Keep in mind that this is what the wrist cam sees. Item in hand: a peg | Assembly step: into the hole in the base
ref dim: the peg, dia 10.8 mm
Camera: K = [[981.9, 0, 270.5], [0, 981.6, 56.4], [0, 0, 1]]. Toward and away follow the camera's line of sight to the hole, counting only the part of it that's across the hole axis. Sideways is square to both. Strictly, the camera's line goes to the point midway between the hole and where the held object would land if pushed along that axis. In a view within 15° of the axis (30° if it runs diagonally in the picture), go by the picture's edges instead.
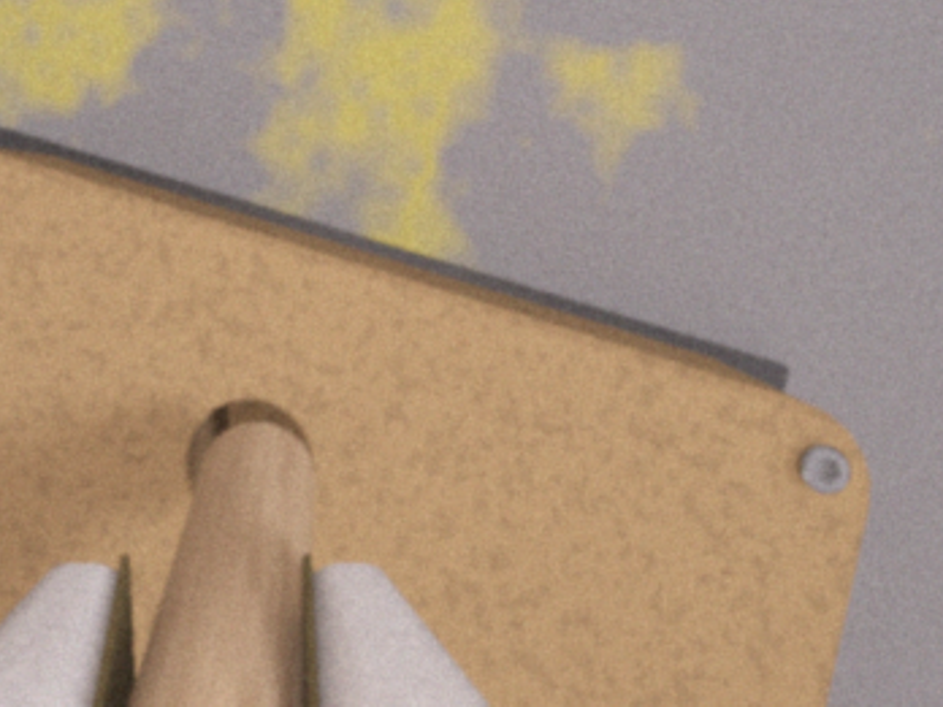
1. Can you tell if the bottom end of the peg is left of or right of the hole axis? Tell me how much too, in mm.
Right, 1 mm
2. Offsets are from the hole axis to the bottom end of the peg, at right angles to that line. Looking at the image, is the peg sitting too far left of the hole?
No
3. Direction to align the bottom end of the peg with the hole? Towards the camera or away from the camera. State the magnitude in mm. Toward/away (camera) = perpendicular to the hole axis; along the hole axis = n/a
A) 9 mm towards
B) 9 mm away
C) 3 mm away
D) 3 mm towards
C
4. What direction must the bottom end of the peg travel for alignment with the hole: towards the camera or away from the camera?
Away
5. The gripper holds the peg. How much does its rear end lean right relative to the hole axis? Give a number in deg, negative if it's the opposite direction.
7.3
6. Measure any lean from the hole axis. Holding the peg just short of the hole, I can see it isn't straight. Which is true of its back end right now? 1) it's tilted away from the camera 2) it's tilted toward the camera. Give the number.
1
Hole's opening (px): (248, 465)
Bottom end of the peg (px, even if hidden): (259, 473)
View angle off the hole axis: 16.1°
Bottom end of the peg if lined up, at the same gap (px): (233, 492)
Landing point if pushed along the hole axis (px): (271, 447)
